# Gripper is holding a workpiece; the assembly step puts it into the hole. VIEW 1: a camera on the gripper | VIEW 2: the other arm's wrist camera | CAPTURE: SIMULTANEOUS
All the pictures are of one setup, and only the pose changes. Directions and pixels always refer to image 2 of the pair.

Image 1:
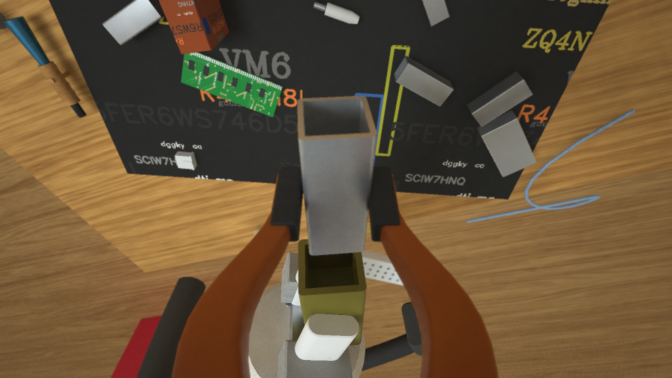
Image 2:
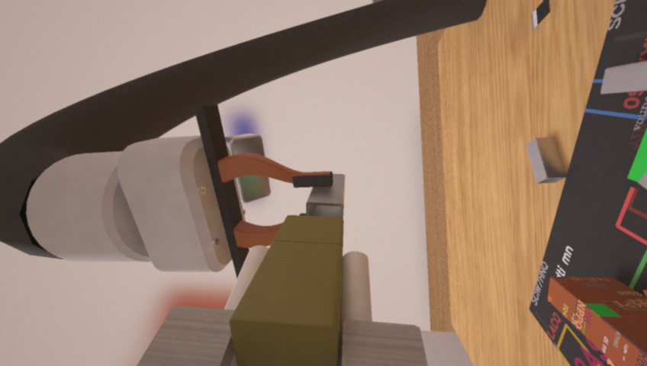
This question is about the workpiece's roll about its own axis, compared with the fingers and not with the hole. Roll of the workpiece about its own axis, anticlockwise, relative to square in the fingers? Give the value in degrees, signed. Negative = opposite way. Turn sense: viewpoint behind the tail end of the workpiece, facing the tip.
5
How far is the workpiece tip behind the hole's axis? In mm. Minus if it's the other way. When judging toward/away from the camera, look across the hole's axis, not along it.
-2.8
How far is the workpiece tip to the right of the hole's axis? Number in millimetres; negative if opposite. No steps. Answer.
2.2
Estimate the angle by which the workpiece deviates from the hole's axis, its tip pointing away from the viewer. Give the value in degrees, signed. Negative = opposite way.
1
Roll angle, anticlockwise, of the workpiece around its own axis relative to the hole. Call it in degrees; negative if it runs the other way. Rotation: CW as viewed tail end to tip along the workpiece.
1
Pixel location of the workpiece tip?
[324, 219]

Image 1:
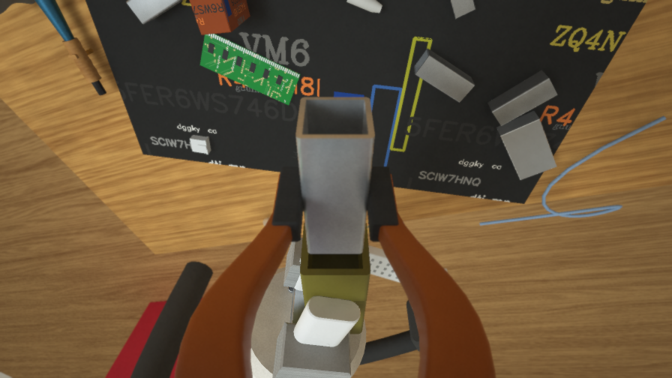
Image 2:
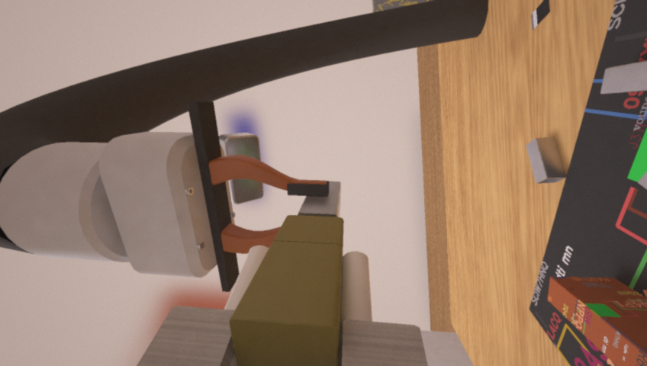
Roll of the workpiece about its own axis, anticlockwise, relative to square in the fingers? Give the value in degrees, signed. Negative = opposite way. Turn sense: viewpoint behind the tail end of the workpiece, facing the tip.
0
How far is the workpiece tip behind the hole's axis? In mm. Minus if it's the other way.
0.0
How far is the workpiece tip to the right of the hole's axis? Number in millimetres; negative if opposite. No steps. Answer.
0.0
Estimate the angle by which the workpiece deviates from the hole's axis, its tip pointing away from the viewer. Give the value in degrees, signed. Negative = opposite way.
0
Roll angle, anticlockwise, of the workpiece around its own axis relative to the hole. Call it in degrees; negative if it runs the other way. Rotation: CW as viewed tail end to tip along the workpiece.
0
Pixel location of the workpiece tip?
[317, 231]
